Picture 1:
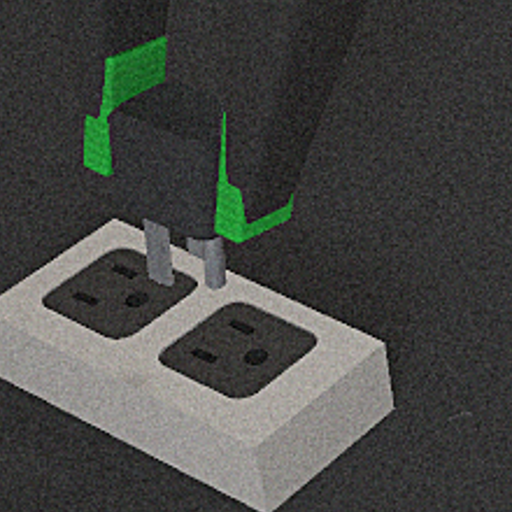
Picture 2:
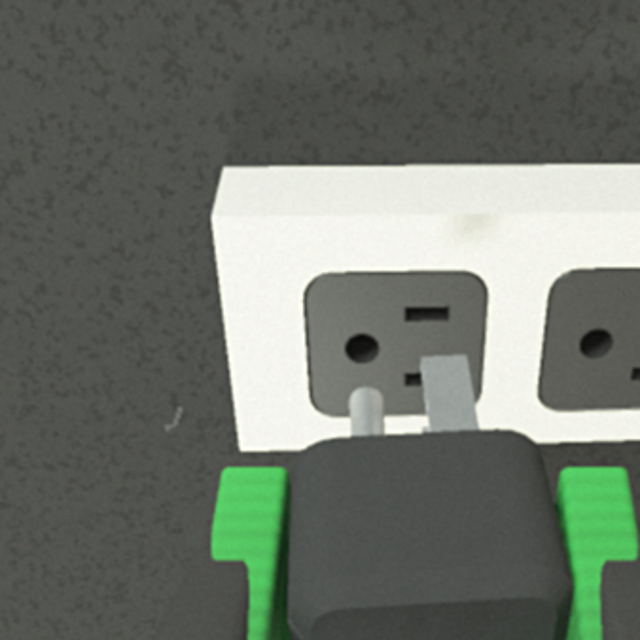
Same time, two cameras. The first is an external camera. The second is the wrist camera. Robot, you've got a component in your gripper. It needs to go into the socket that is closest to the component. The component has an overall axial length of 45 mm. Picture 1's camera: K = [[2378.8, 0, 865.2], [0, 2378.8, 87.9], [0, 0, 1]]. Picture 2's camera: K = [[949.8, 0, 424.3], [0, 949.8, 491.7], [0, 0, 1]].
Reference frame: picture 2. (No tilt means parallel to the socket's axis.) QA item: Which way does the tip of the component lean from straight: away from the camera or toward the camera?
The tip leans 6° toward the camera.
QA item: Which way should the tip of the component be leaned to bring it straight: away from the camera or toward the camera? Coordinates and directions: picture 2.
The tip should be leaned 6° away from the camera.
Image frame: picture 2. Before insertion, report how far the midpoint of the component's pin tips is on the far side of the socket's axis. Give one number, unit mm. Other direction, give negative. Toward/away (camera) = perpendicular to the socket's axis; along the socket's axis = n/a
-8
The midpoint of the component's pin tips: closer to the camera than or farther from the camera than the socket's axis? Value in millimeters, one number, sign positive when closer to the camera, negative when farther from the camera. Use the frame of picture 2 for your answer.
+8
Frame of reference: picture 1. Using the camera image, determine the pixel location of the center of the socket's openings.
(238, 348)
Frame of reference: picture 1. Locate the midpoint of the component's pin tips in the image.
(197, 276)
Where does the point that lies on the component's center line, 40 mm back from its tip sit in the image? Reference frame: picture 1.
(184, 128)
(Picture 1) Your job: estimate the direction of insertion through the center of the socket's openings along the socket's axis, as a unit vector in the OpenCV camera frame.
[0.00, 0.83, 0.56]
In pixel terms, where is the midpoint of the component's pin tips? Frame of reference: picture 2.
(407, 396)
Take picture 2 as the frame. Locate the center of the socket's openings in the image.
(396, 347)
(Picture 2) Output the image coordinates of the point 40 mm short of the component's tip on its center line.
(430, 618)
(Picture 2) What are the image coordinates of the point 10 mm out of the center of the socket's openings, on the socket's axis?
(399, 378)
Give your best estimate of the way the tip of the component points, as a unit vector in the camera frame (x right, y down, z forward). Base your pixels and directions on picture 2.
[-0.08, -0.70, 0.71]
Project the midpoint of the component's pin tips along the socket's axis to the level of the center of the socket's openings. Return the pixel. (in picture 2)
(396, 306)
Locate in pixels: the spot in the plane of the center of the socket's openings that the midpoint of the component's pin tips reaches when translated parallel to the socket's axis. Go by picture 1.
(215, 366)
